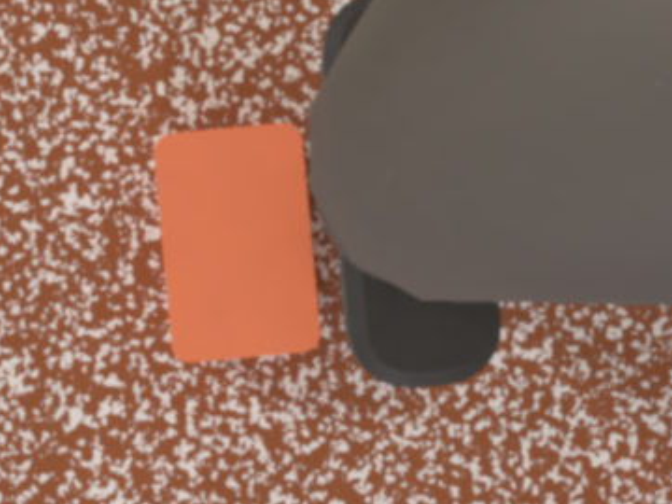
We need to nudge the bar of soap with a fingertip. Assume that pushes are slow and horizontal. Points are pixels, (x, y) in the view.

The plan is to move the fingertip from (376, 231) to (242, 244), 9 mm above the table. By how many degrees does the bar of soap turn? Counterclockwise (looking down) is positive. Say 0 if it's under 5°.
0
